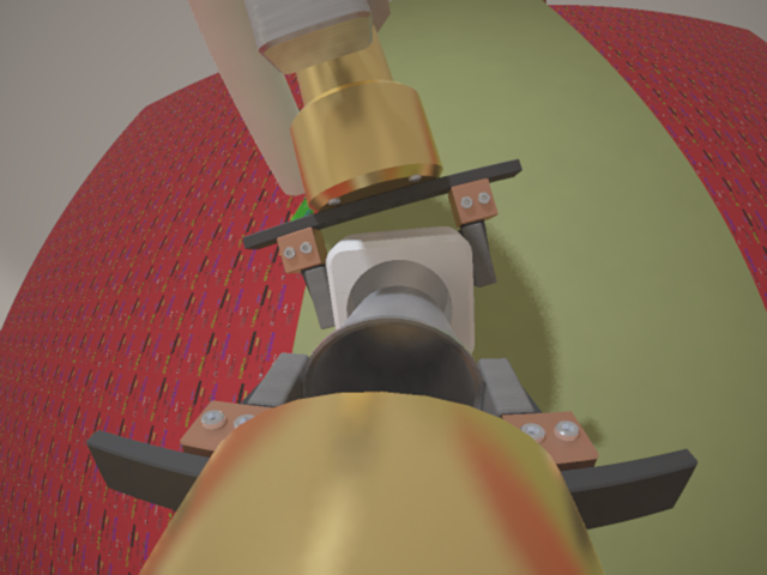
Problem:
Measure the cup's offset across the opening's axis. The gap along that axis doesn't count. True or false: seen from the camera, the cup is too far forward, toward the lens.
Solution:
False
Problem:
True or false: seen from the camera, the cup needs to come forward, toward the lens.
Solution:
True
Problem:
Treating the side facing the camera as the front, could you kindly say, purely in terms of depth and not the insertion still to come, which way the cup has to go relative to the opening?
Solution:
Toward the front
